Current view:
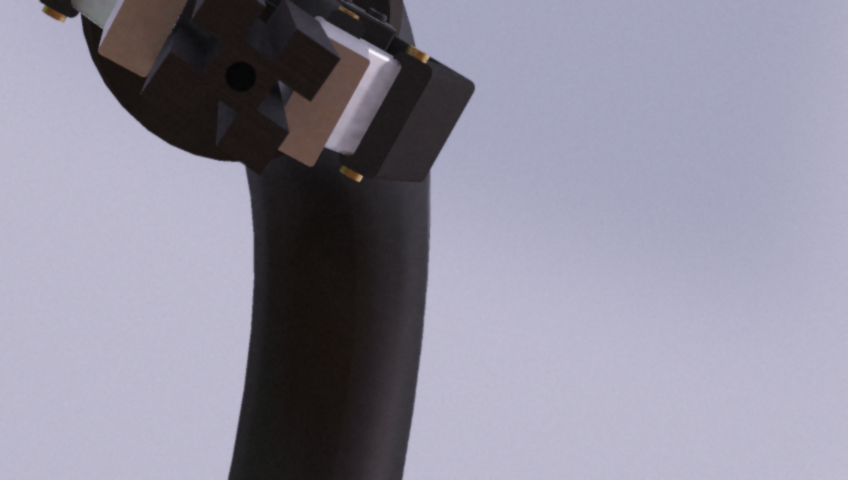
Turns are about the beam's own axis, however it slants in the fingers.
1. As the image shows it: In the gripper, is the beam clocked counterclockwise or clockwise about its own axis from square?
clockwise
